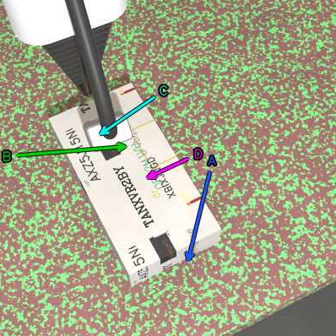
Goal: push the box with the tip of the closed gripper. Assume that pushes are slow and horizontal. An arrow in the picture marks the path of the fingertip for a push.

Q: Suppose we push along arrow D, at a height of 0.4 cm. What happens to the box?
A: It slides along with almost no turn.
